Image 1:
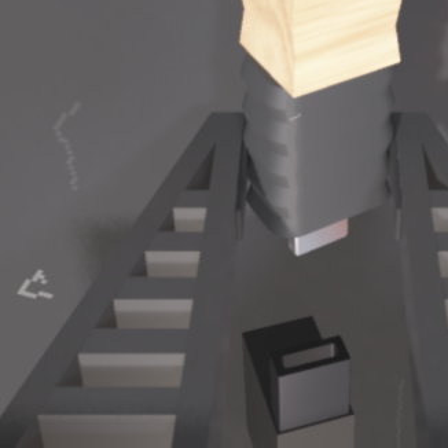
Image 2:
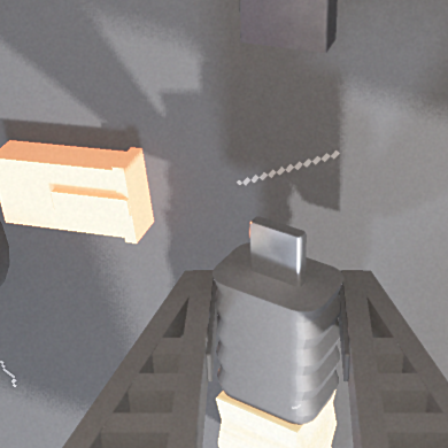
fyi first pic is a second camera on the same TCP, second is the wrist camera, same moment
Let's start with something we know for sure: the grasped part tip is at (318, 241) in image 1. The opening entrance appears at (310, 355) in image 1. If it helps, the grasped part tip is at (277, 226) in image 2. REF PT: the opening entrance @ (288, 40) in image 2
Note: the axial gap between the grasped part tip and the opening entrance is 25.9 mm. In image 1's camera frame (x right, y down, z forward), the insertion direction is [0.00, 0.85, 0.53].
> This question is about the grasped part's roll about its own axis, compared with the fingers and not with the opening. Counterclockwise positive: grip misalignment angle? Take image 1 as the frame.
+30°
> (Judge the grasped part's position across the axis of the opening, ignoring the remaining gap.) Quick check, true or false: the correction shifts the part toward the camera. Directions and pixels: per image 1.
False
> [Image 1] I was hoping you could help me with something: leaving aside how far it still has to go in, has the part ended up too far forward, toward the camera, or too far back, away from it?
forward
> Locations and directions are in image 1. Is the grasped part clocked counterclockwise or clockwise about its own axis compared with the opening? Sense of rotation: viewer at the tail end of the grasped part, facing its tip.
counterclockwise
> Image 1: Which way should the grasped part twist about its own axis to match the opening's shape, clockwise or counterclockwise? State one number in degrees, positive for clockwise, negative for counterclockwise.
+12
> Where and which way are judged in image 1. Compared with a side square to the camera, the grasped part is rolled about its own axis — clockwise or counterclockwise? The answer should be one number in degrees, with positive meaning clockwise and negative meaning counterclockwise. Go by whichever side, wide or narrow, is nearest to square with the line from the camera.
-30
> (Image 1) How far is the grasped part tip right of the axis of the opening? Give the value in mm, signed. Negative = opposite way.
+1.3
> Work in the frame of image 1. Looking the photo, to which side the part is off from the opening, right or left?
Right
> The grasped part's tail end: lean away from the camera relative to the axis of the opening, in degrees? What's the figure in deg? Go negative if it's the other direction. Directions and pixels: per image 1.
0
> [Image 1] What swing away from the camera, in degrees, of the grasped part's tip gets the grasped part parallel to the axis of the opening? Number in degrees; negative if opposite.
0
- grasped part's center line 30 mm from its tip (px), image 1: (318, 52)
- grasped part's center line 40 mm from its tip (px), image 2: (277, 434)
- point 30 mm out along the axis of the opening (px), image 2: (286, 237)
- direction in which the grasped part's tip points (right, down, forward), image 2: [0.00, -0.85, -0.53]
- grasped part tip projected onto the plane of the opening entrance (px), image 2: (278, 51)
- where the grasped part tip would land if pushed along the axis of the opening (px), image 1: (318, 373)
